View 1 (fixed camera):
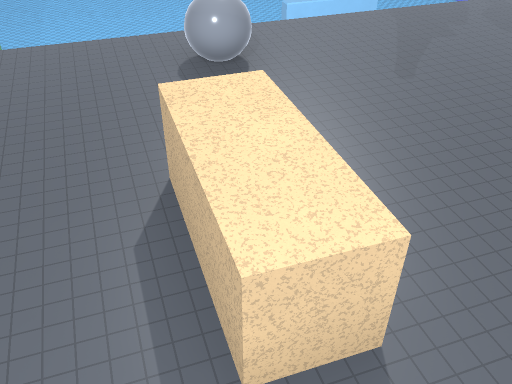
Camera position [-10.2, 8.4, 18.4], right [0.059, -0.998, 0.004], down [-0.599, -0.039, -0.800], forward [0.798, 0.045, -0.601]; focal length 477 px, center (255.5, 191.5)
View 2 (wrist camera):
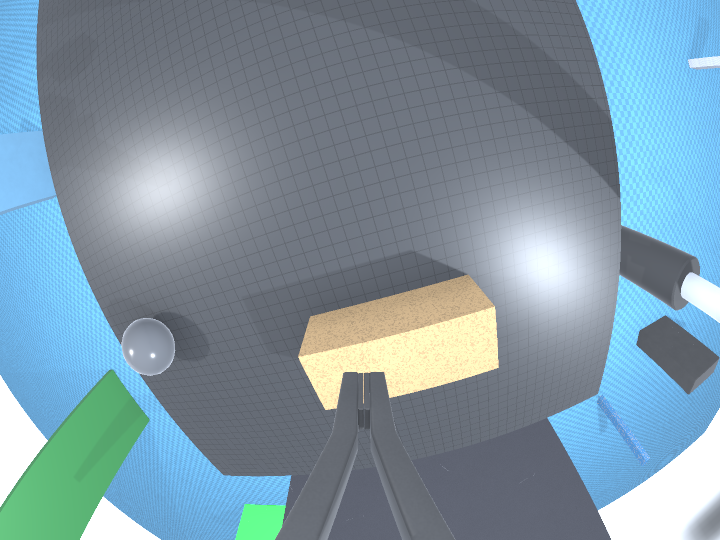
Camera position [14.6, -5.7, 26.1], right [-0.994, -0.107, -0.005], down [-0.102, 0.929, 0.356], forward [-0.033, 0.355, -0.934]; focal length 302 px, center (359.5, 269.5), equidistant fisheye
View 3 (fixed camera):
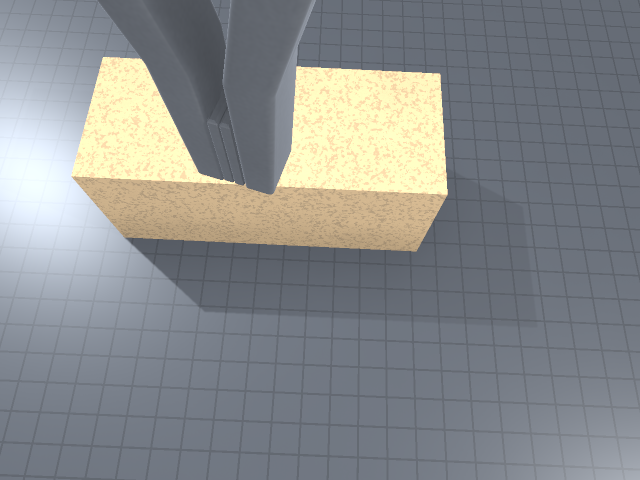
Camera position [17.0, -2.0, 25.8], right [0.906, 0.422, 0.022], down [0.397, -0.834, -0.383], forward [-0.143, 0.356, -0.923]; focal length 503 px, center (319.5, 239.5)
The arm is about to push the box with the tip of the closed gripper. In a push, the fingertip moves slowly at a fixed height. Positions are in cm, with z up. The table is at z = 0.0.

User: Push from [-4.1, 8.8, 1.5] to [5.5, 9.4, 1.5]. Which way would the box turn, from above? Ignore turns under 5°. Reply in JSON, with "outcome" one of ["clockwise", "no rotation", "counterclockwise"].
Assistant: {"outcome": "no rotation"}
